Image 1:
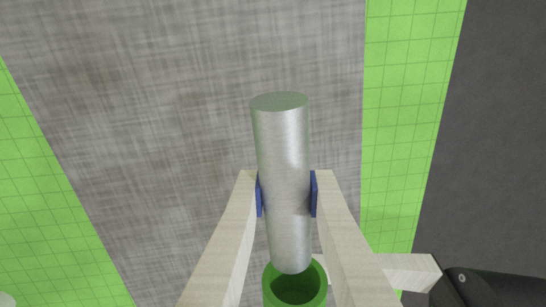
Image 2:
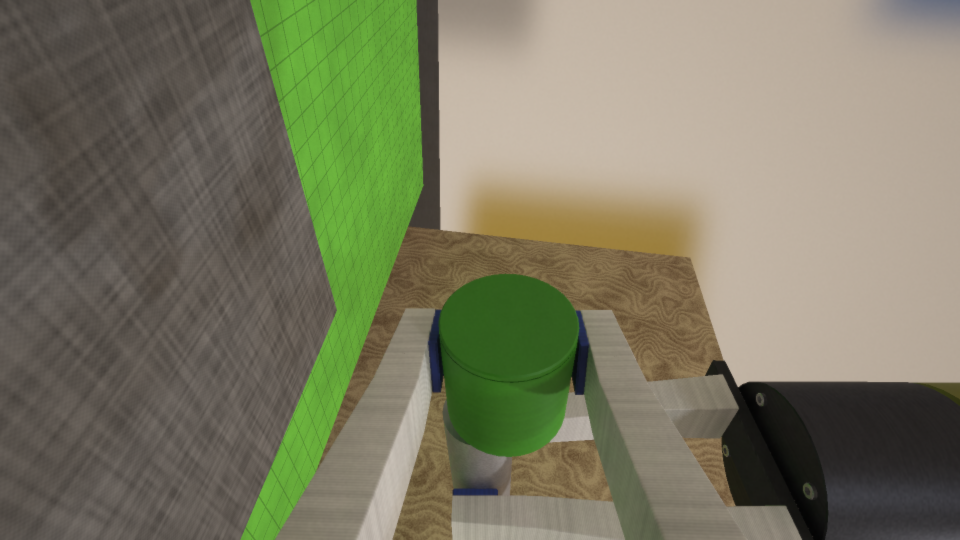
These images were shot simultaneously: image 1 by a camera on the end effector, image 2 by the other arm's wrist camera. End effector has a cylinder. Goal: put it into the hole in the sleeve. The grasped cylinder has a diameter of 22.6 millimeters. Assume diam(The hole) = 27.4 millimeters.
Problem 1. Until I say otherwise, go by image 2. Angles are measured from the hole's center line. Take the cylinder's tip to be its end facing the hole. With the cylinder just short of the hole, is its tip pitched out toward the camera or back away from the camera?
Out toward the camera
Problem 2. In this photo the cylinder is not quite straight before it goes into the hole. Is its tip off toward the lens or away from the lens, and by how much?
Toward the lens, 4°
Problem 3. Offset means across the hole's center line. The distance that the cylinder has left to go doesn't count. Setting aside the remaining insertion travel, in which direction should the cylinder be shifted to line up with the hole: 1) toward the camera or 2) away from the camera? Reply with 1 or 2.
1
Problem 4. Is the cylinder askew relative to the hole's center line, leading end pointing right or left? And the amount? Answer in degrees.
0 degrees
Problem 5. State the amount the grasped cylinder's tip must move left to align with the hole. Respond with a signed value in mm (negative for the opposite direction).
-8.5
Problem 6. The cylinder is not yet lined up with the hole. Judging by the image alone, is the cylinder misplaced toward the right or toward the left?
Toward the left
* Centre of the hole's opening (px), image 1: (294, 279)
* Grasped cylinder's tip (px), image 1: (290, 255)
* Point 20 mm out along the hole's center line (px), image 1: (295, 254)
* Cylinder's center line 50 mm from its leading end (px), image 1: (284, 181)
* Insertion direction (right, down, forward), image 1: [0.02, 0.87, 0.50]
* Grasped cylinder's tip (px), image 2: (478, 411)
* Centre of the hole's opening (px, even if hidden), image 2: (506, 400)
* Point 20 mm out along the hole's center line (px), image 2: (505, 435)
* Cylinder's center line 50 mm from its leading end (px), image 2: (481, 476)
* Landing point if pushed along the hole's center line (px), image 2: (478, 395)
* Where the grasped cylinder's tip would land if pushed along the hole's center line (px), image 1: (290, 265)
